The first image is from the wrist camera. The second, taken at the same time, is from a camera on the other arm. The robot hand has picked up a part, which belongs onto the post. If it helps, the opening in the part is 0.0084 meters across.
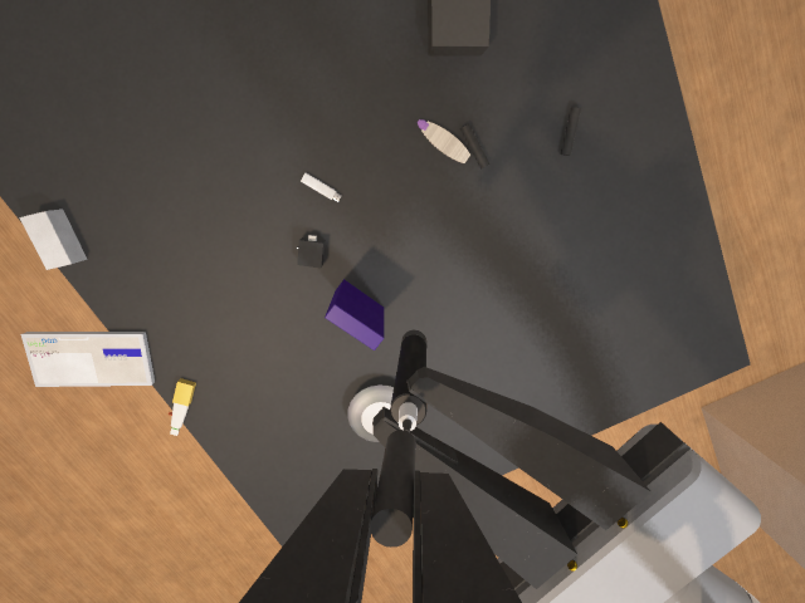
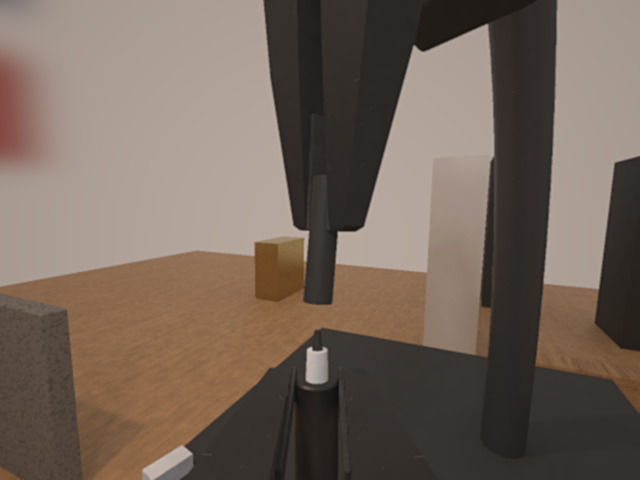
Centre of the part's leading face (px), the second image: (317, 302)
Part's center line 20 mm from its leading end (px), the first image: (397, 473)
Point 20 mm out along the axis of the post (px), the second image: (317, 274)
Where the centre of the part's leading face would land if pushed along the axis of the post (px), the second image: (317, 329)
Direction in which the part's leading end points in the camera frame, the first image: [0.04, -0.14, 0.99]
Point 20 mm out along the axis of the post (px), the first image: (403, 463)
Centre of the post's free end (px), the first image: (406, 432)

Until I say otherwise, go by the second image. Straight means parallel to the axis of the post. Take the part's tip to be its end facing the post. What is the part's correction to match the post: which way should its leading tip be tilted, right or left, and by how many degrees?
Right, 4 degrees

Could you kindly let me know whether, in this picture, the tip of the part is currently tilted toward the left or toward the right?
The tip is tilted toward the left.

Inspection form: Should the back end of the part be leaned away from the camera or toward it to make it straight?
The back end should be leaned 3° toward the camera.

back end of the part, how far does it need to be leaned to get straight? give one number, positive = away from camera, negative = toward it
-3°

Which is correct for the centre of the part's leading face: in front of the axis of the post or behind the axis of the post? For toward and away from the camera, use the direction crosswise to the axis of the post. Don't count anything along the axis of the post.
Behind

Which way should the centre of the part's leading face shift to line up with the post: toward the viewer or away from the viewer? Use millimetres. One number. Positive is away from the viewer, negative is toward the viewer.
-1.8
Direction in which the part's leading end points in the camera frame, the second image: [-0.08, 1.00, -0.05]
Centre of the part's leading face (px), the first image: (401, 443)
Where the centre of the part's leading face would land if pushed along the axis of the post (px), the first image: (402, 429)
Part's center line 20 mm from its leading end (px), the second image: (322, 247)
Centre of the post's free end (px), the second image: (317, 330)
